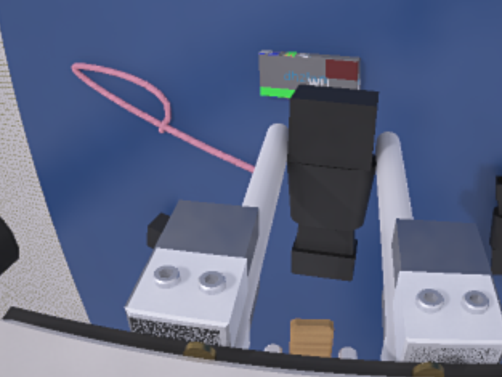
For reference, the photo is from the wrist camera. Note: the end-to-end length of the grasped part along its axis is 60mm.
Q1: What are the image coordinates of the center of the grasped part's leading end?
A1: x=323, y=267
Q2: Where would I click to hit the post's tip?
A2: x=312, y=322
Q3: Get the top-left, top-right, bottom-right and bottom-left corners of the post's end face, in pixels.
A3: x=295, y=318, x=329, y=319, x=329, y=326, x=295, y=325
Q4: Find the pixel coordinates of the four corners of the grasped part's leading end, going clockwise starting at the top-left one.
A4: x=296, y=254, x=355, y=261, x=352, y=282, x=290, y=273
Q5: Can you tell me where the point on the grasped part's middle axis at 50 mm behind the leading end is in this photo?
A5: x=334, y=127
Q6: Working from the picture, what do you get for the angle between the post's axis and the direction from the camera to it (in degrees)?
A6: 48 degrees
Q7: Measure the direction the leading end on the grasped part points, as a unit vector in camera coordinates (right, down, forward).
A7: [-0.04, 0.92, 0.40]
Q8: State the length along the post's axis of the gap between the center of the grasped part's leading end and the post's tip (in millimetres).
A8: 30 mm
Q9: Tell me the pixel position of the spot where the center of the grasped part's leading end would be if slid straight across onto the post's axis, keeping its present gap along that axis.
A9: x=317, y=258
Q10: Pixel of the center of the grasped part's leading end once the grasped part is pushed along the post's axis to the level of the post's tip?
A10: x=318, y=332
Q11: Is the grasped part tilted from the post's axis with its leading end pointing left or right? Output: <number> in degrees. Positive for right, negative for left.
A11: 0
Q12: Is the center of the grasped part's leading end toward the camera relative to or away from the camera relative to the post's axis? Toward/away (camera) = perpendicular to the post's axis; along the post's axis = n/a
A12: Toward
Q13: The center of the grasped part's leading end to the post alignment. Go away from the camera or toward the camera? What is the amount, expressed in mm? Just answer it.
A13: Away, 5 mm
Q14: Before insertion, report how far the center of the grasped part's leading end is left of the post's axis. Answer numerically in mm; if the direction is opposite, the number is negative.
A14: -2
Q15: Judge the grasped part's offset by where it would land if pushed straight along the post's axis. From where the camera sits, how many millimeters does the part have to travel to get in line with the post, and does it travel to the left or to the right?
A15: 2 mm, to the left
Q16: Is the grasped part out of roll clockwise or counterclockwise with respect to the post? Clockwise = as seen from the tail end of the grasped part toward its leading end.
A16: Clockwise
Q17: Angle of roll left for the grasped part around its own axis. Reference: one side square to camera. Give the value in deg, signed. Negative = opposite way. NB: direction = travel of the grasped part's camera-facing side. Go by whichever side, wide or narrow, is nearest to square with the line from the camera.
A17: 5
